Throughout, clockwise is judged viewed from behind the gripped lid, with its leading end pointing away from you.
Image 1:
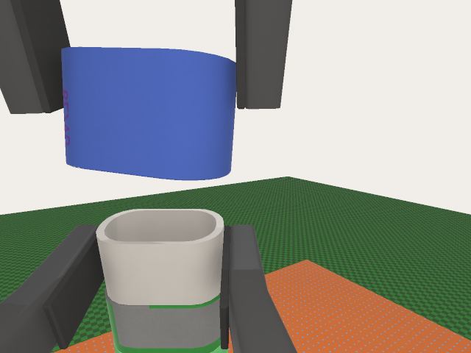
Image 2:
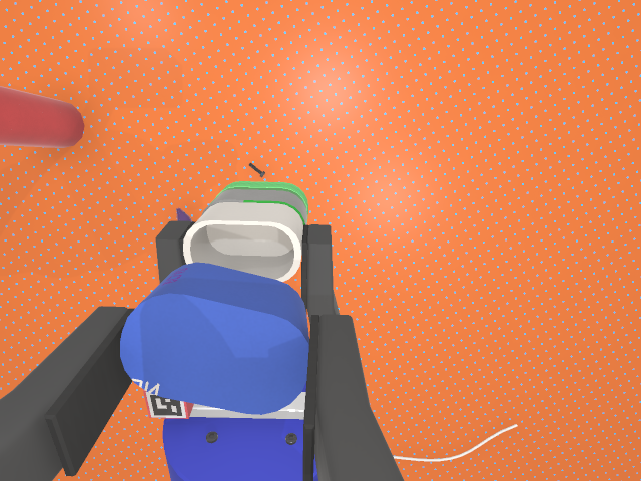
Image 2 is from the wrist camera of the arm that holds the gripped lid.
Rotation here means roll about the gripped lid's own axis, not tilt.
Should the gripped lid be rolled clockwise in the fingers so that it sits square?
No
